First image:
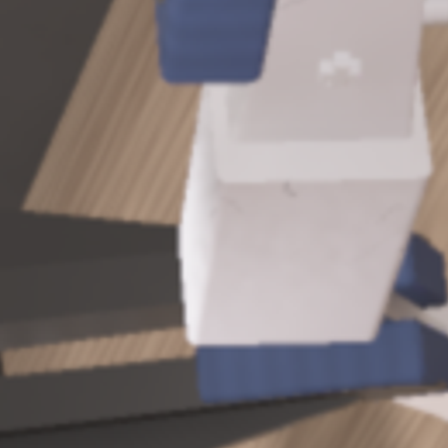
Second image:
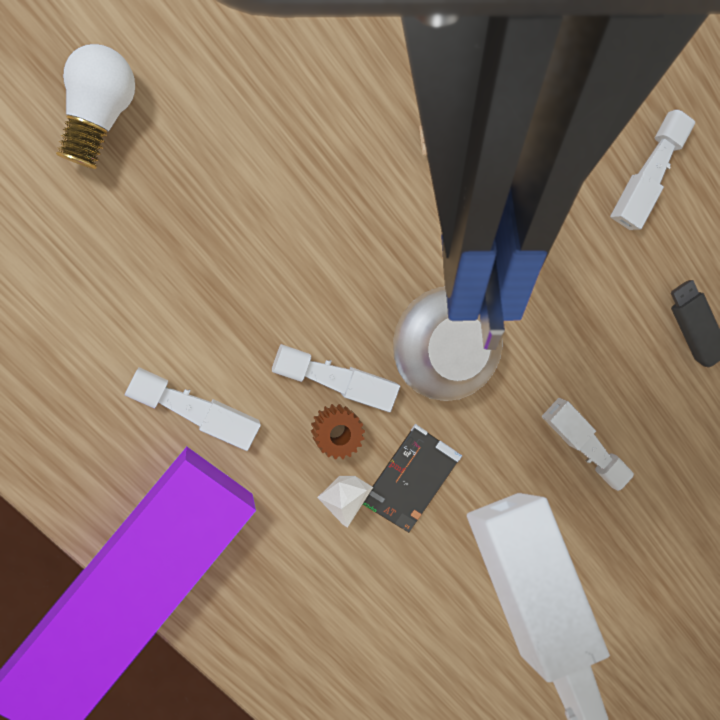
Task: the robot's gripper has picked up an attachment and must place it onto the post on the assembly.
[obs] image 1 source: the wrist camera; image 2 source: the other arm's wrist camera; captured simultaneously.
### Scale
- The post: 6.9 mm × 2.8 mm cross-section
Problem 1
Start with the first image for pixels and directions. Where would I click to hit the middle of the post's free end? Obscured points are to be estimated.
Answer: x=340, y=301
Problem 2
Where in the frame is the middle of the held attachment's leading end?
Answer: x=276, y=284
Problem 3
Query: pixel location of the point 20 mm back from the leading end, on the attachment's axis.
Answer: x=308, y=152
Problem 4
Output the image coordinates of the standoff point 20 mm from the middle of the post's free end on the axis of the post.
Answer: x=299, y=278
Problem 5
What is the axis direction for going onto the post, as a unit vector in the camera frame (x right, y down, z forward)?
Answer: [0.31, 0.12, 0.94]
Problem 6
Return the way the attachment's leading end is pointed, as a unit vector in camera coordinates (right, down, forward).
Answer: [-0.01, 0.49, 0.87]
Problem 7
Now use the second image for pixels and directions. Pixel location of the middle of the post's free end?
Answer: x=494, y=342
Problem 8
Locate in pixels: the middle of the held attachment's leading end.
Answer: x=503, y=505
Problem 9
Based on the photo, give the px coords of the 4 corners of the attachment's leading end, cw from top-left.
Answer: x=465, y=513, x=519, y=492, x=547, y=496, x=485, y=521
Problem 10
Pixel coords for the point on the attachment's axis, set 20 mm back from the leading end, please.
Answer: x=550, y=624
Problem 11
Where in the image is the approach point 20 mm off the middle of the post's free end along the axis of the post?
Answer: x=506, y=444
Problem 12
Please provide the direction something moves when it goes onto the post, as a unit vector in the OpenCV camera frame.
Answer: [-0.01, -0.89, 0.46]
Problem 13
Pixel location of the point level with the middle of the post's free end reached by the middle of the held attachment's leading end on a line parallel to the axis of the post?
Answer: x=485, y=342
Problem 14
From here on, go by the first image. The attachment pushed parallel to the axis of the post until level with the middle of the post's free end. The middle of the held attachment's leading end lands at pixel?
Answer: x=343, y=318
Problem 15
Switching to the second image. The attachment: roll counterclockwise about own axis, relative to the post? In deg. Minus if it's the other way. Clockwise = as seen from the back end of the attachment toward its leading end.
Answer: 0
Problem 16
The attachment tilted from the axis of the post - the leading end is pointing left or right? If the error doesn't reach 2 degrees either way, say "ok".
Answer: Left
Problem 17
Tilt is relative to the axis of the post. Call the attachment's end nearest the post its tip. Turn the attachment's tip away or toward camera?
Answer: away
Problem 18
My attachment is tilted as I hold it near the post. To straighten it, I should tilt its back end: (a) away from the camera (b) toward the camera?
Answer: b
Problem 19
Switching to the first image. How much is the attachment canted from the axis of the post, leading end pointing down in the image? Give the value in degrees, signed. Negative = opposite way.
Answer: 22
